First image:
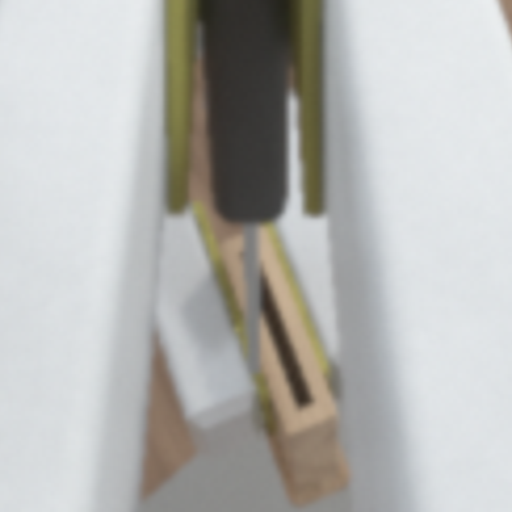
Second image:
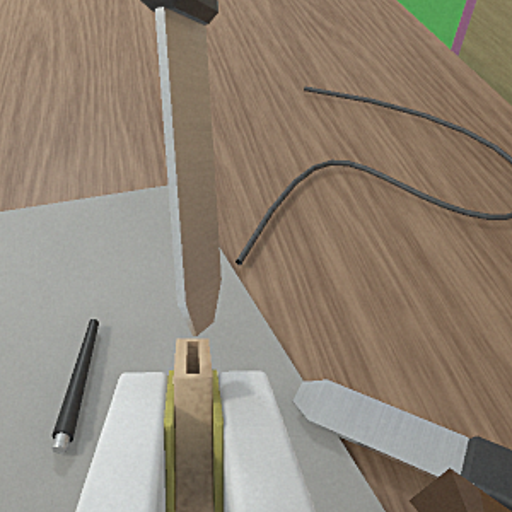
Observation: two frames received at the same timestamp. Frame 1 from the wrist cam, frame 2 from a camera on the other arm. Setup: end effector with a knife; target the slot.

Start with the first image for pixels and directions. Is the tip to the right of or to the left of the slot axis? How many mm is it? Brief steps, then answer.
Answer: Tip at (254, 307), slot at (275, 325)
Gap along the axis ≈ 6.3 mm
Pushed straight in, it lands at (256, 320)
Its miss has a component of 18.1 px to the left
Scale that way ≈ 7.0 px/mm
Offset = 18.1 / 7.0 = 2.6 mm
Final answer: left, 2.6 mm

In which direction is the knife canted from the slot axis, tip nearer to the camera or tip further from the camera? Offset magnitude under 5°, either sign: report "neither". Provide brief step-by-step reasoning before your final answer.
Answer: If it were straight, the knife would be seen about 16° from end-on
It's seen about 18° from end-on
Its back end leans 18 - 16 = 2° further from the camera, so its tip points nearer to the camera
Final answer: neither

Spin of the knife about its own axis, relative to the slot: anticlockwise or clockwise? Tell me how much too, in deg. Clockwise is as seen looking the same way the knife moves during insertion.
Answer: clockwise, 21°

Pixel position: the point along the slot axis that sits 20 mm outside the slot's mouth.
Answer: (269, 282)

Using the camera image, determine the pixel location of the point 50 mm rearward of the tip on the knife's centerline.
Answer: (250, 162)

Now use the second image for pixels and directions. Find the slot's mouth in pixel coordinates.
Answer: (192, 356)

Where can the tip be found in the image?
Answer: (203, 329)

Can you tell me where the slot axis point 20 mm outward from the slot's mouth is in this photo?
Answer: (191, 261)

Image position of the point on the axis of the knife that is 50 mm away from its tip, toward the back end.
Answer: (186, 75)

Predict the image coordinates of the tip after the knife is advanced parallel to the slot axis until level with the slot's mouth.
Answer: (203, 358)
